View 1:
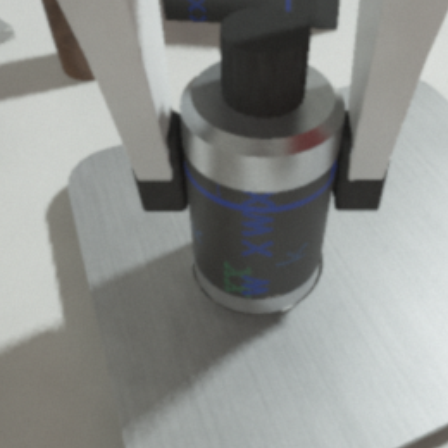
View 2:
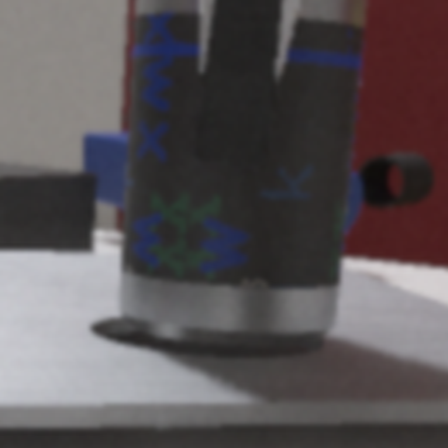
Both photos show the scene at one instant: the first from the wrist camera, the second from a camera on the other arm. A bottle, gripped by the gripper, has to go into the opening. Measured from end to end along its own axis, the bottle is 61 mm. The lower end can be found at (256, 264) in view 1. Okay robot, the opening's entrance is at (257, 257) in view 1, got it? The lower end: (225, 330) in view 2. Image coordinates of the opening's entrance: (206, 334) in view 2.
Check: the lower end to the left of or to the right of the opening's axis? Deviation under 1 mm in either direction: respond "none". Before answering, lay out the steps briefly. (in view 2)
Lower end at (225, 330), opening at (206, 334)
Gap along the axis ≈ 0.7 mm
Pushed straight in, it lands at (225, 335)
Its miss has a component of 18.3 px to the right
Scale that way ≈ 7.58 px/mm
Offset = 18.3 / 7.58 = 2.4 mm
So: Right
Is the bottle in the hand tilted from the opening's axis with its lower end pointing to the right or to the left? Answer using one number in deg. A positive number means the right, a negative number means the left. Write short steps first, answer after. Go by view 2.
Lower end at (225, 330)
20 mm back along its center line: (237, 177)
If it were straight, that would be at (237, 177)
The difference has a component of 0.1 px to the right
At about 7.8 px/mm, that's 0.1 / 7.8 = 0.0 mm
Its top leans asin(0.0 / 20) = 0° that way
So: 0
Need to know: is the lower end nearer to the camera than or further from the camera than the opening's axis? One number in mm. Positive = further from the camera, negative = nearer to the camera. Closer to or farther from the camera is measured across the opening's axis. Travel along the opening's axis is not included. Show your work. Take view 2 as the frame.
View 2: lower end at (225, 330), opening at (206, 334)
View 1: lower end at (256, 264), opening at (257, 257)
Let g be the gap along the axis, d the offset away from view 2's camera, and s the offset to the right in view 2
s ≈ 2.4 mm
In view 2 it looks 0.6 mm out along the axis: 0.98 g + 0.18 d = 0.6
In view 1 it looks -0.3 mm across the axis (right is positive): 1.0 d + 0.01 s = -0.3
Solving: g = 0.7 mm, d = -0.3 mm
So: -0.3
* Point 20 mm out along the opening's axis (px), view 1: (256, 199)
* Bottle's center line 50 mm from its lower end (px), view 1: (263, 86)
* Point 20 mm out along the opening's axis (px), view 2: (218, 181)
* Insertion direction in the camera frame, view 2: [-0.05, 0.96, 0.26]
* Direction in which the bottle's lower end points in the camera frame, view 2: [-0.06, 0.97, 0.22]
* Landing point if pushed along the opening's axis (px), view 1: (256, 265)
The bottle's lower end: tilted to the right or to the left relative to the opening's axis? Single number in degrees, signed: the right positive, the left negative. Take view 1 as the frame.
-2
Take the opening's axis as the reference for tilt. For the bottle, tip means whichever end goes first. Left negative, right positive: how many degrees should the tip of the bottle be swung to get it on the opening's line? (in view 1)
2°
